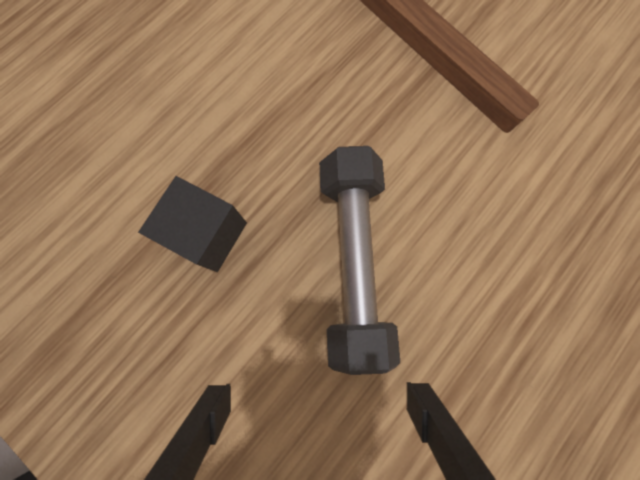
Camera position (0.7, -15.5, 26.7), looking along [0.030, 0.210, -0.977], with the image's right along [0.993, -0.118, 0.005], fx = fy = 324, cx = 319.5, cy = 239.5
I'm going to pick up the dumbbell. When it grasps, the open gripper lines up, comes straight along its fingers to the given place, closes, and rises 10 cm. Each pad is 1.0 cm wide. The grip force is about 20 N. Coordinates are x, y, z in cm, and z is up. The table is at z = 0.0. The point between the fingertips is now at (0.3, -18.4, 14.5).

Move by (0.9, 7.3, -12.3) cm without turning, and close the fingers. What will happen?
A finger hits the dumbbell on the way in.
